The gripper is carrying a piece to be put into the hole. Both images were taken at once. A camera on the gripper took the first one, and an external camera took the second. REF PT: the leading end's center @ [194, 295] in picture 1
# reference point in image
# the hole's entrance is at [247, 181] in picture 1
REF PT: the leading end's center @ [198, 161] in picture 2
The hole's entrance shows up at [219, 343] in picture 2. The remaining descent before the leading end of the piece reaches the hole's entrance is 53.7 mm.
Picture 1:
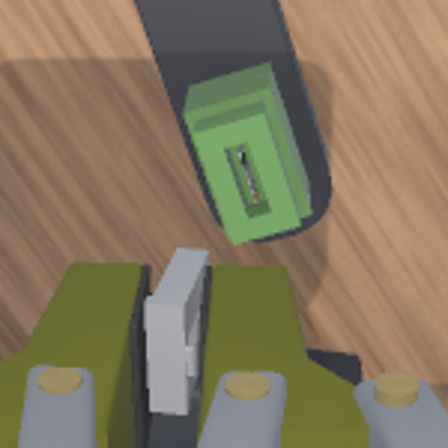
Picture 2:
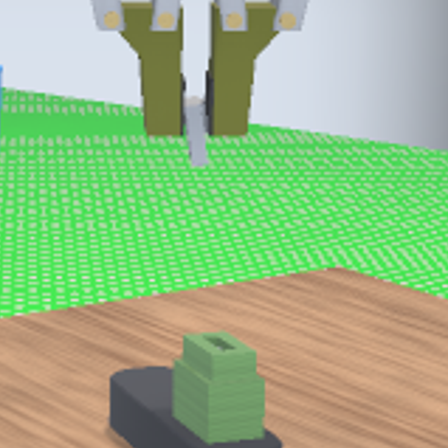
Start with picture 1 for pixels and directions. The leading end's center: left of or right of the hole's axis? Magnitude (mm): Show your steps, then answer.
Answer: Leading end at [194, 295], hole at [247, 181]
Gap along the axis ≈ 53.7 mm
Pushed straight in, it lands at [211, 158]
Its miss has a component of 37.9 px left
Scale that way ≈ 5.28 px/mm
Offset = 37.9 / 5.28 = 7.2 mm
So: 7.2 mm left
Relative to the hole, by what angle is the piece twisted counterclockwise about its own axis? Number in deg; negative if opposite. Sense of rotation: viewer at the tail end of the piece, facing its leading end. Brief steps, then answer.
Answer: Across its leading end, its midline runs from [178, 293] to [210, 296]
Matched to the hole, that would run from [179, 298] to [209, 292]
So it's rolled about 18° clockwise
So: -18
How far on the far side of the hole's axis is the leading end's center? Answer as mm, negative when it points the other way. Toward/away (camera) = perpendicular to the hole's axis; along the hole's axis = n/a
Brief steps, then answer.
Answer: Picture 1: leading end at [194, 295], hole at [247, 181]
Picture 2: leading end at [198, 161], hole at [219, 343]
Let g be the gap along the axis, d the offset away from picture 1's camera, and s the offset to the right in picture 1
s ≈ -7.2 mm
In picture 1 it looks 16.6 mm out along the axis: 0.38 g + 0.92 d + 0.04 s = 16.6
In picture 2 it looks 52.8 mm out along the axis: 0.96 g - 0.27 d = 52.8
Solving: g = 53.9 mm, d = -3.9 mm
So: -3.9
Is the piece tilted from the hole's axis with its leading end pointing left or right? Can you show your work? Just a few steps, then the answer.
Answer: Leading end at [194, 295]
10 mm back along its center line: [179, 330]
If it were straight, that would be at [190, 331]
The difference has a component of 10.9 px left
At about 7.53 px/mm, that's 10.9 / 7.53 = 1.4 mm
Its tail end leans asin(1.4 / 10) = 8° that way, so its leading end points right
So: right
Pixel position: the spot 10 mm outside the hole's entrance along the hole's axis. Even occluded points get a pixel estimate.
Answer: [247, 202]
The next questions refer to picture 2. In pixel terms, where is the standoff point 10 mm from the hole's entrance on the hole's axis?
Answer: [220, 310]
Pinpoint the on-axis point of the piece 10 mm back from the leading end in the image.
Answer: [194, 127]
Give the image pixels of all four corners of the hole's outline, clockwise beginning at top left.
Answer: [202, 337], [216, 336], [236, 349], [221, 350]
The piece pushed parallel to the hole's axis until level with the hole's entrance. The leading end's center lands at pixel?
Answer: [195, 339]
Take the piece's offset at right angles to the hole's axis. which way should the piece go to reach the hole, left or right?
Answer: right
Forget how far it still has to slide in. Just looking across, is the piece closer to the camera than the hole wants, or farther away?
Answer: farther away
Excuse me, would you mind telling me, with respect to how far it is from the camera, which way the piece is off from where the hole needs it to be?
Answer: Too far from the camera
